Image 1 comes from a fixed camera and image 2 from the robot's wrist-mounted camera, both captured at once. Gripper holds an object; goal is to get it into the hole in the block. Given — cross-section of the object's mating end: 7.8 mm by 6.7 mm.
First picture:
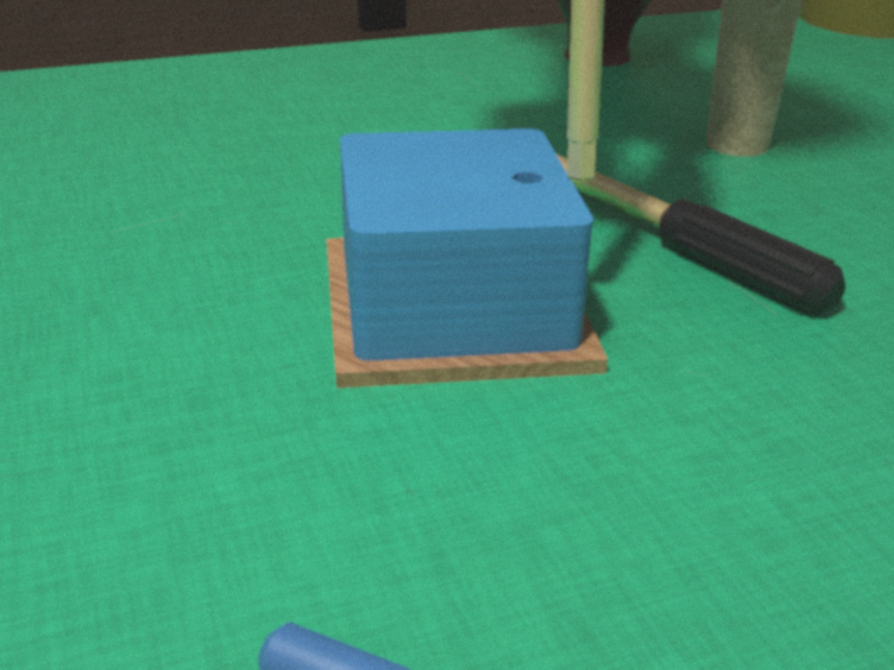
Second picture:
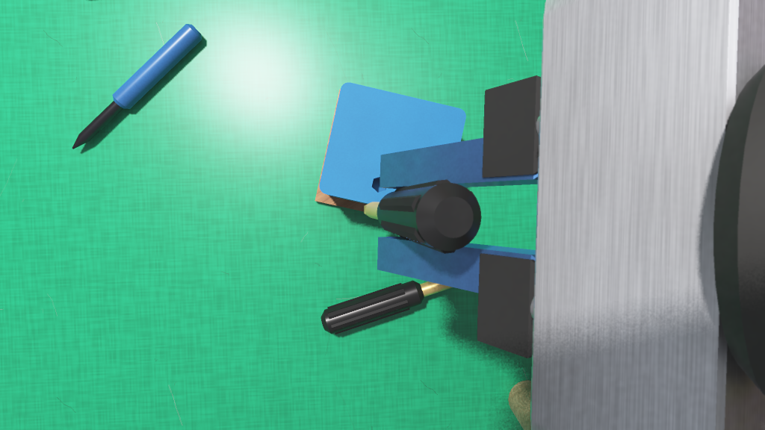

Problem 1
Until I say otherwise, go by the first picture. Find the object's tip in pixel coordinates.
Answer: (581, 176)
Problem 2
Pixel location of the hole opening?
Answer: (527, 177)
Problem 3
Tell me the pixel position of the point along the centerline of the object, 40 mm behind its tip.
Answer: (587, 13)
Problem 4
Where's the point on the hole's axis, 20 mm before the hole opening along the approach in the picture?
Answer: (532, 101)
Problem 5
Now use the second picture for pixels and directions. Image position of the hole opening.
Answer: (379, 184)
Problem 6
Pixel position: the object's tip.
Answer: (370, 209)
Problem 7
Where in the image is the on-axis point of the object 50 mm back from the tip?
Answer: (388, 211)
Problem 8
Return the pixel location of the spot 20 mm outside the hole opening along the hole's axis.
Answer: (381, 181)
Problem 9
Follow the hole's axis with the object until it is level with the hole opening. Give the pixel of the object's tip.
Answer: (370, 209)
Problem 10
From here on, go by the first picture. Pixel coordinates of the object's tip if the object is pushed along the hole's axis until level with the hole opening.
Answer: (581, 178)
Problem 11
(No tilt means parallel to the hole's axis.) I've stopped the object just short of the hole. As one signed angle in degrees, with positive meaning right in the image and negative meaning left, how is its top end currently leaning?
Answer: -3°
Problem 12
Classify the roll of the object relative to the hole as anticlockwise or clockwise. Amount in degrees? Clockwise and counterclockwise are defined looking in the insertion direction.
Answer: Anticlockwise, 11°
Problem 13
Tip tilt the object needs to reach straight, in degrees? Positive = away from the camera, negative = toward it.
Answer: +7°
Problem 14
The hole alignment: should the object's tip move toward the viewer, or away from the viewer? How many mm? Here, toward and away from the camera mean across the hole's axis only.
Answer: Toward, 1.6 mm
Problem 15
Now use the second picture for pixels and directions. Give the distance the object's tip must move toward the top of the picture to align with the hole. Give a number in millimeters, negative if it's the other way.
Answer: 12.8
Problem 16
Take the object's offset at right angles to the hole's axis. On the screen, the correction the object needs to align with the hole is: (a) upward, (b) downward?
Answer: (a) upward
